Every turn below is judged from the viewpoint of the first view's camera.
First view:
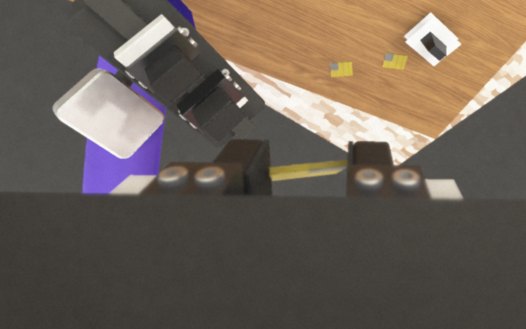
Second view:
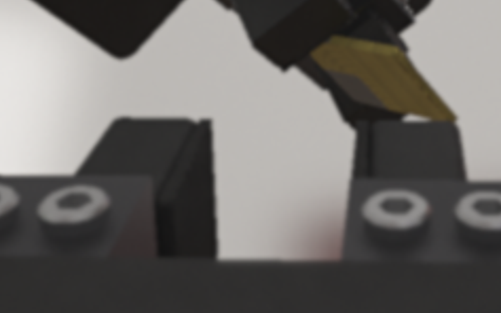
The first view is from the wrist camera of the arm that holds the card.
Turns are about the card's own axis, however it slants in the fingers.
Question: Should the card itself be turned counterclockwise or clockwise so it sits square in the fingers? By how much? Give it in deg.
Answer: 8° clockwise
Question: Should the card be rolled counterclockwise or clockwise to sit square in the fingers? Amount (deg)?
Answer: 8° clockwise
